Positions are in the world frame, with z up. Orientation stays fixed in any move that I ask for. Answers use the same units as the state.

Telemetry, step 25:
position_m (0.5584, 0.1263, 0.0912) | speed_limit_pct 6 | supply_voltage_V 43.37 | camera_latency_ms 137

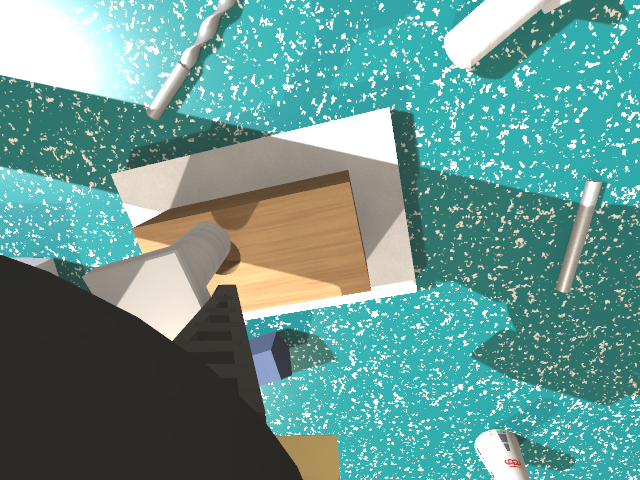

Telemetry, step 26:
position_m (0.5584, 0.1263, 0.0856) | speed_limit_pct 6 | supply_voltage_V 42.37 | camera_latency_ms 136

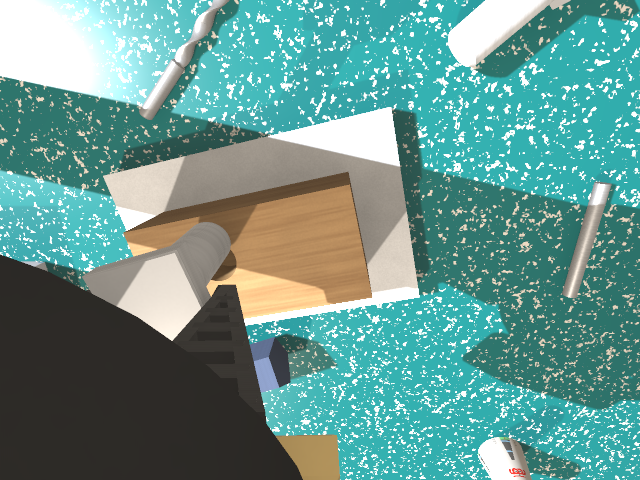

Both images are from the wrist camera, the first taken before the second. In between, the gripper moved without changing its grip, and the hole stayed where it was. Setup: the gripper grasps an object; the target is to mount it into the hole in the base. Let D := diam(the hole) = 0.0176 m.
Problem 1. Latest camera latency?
136 ms
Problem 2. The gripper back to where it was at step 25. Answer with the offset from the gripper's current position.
(0.0000, 0.0000, 0.0056)
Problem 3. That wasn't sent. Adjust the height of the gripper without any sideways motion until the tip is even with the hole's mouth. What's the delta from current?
(0.0000, 0.0000, -0.0033)
